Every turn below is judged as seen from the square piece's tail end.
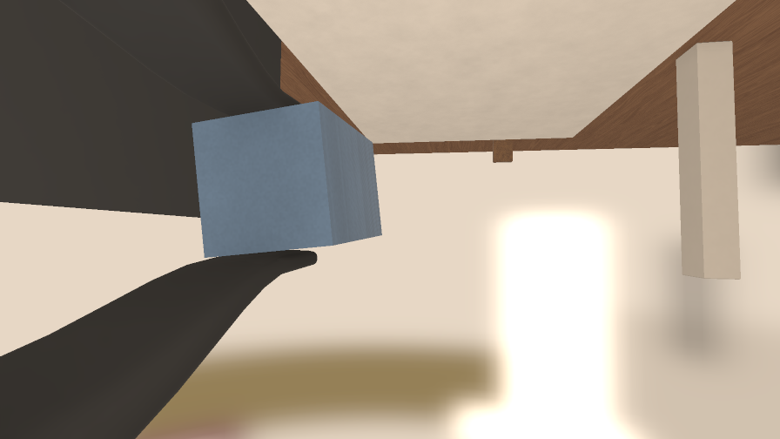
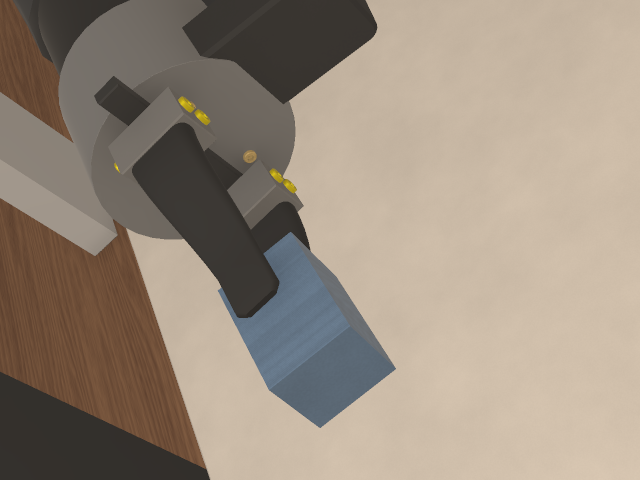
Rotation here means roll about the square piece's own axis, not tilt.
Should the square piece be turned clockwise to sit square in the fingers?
Yes
